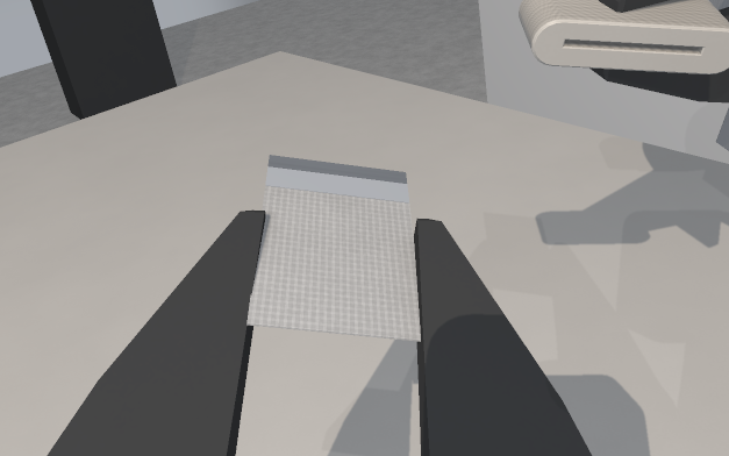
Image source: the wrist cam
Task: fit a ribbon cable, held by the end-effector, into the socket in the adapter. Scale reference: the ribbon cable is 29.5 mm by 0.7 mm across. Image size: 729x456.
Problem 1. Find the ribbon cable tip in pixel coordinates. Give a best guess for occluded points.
(338, 164)
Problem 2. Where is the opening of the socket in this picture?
(633, 47)
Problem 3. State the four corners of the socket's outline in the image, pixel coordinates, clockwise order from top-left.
(565, 40), (703, 47), (700, 54), (563, 47)
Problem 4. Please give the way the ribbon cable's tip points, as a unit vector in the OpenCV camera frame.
[-0.02, -0.61, 0.79]
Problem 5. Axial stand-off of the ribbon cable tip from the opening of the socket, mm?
19 mm
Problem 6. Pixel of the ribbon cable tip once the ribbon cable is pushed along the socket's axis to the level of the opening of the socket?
(341, 115)
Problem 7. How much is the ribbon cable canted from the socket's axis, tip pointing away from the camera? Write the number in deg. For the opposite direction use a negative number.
-1
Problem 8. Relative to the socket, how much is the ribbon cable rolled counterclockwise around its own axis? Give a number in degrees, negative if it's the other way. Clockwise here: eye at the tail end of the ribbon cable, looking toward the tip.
-7
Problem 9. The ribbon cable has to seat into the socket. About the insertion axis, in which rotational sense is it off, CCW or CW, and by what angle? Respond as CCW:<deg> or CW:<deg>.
CW:7
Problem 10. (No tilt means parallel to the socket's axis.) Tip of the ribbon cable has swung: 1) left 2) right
1
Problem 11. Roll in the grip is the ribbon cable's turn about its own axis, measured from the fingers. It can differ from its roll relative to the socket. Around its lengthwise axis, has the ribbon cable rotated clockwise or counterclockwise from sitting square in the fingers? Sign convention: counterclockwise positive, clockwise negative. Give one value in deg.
-7
